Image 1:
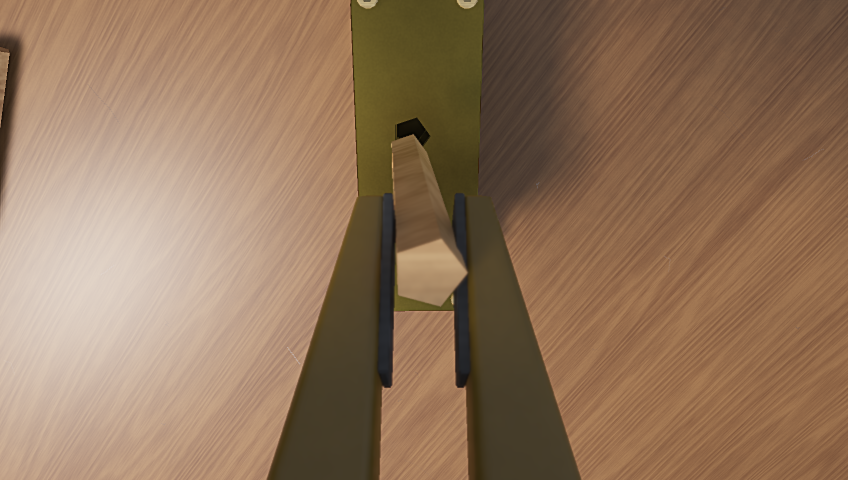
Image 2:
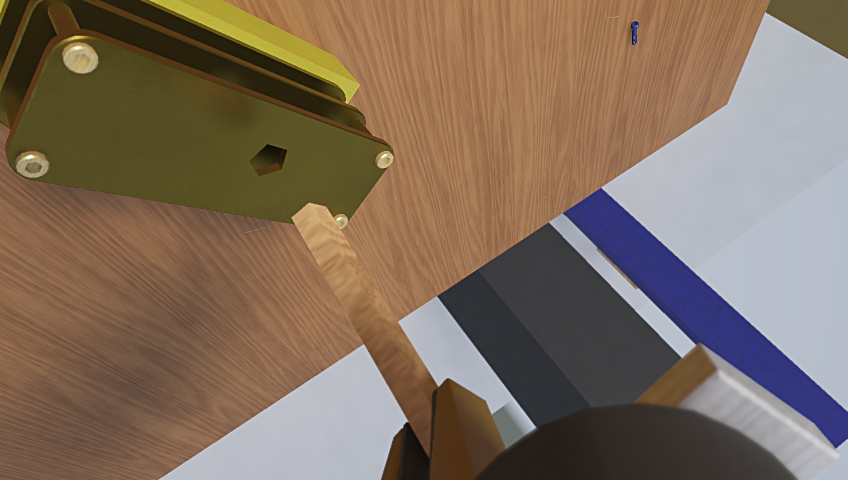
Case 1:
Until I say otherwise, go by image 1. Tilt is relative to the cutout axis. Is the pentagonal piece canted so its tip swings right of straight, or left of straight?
Left
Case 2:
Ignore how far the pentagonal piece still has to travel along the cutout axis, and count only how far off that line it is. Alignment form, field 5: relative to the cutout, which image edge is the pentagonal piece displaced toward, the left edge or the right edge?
Left edge
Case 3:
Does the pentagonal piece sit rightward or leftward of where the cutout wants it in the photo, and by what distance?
Leftward, 1 mm
